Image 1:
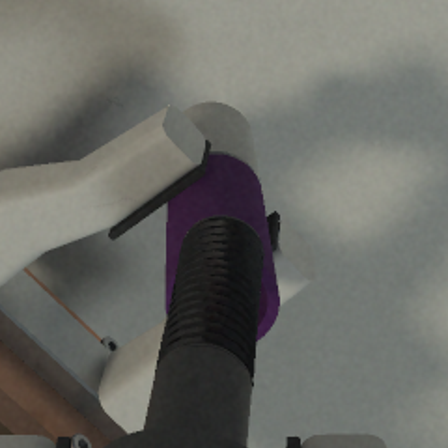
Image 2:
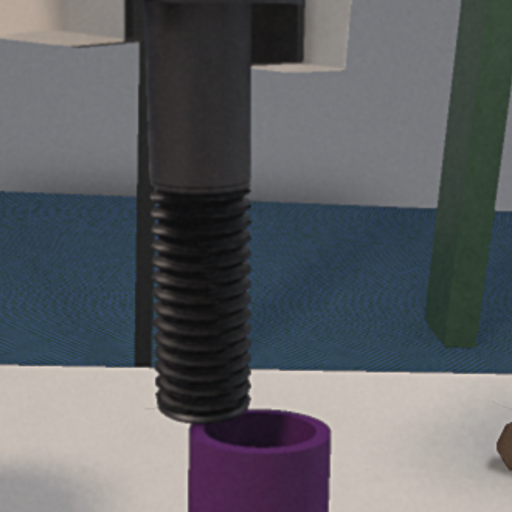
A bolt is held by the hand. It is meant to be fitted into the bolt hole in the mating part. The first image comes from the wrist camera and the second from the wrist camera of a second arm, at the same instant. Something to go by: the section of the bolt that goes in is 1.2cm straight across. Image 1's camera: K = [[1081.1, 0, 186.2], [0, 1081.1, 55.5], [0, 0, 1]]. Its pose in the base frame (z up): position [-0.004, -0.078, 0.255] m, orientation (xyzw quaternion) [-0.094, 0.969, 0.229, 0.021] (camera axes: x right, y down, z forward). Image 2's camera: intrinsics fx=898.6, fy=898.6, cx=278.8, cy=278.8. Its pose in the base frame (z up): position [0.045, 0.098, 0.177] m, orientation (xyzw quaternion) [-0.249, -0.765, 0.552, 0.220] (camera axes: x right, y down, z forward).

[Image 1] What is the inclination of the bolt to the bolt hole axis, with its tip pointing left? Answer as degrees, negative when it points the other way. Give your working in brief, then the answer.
Tip at (223, 248)
30 mm back along its center line: (201, 393)
If it were straight, that would be at (233, 375)
The difference has a component of 32.9 px left
At about 8.57 px/mm, that's 32.9 / 8.57 = 3.8 mm
Its rear end leans asin(3.8 / 30) = 7° that way, so its tip points right
Answer: -7
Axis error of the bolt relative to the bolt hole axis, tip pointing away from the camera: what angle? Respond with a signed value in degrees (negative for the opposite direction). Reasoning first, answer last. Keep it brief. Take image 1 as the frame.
Tip at (223, 248)
30 mm back along its center line: (201, 393)
If it were straight, that would be at (233, 375)
The difference has a component of 17.3 px away from the camera
At about 7.27 px/mm, that's 17.3 / 7.27 = 2.4 mm
Its rear end leans asin(2.4 / 30) = 5° that way, so its tip points toward the camera
Answer: -5
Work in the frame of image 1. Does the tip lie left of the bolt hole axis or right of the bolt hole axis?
Right
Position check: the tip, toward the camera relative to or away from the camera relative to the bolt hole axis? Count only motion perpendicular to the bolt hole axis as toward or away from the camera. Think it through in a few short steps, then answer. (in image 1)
Image 1: tip at (223, 248), bolt hole at (222, 302)
Image 2: tip at (203, 405), bolt hole at (260, 429)
Let g be the gap along the axis, d the offset away from image 1's camera, and s the offset to the right in image 1
s ≈ 0.7 mm
In image 1 it looks -7.5 mm out along the axis: 0.53 g + 0.85 d = -7.5
In image 2 it looks 2.8 mm out along the axis: 0.95 g - 0.19 d + 0.25 s = 2.8
Solving: g = 0.9 mm, d = -9.4 mm
Answer: Toward
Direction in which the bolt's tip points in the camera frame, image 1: [0.11, -0.40, 0.91]
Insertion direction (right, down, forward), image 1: [-0.01, -0.32, 0.95]
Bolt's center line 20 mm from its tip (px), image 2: (201, 249)
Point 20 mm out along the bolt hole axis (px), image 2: (263, 261)
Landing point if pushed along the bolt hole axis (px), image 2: (203, 412)
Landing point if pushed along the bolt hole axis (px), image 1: (222, 245)
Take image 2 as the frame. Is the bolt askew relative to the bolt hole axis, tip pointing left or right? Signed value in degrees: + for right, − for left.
+1
